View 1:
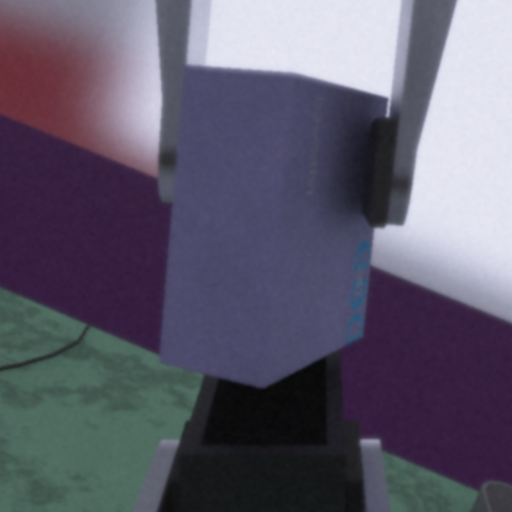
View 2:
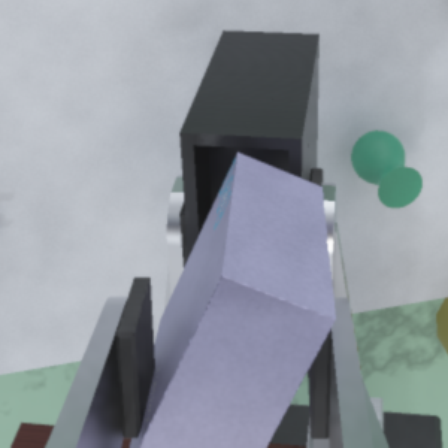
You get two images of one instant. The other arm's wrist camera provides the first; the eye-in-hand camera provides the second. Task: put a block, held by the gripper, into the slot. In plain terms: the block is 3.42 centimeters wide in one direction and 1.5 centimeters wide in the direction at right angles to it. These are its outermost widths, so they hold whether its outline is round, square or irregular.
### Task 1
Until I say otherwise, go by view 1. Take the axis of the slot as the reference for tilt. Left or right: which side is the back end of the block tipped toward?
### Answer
Right
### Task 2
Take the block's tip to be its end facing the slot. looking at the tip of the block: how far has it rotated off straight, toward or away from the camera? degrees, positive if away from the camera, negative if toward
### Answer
-8°
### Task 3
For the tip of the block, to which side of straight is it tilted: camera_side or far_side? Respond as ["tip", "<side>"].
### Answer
["tip", "camera_side"]
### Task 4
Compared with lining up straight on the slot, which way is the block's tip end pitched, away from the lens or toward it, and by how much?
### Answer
Toward the lens, 8°
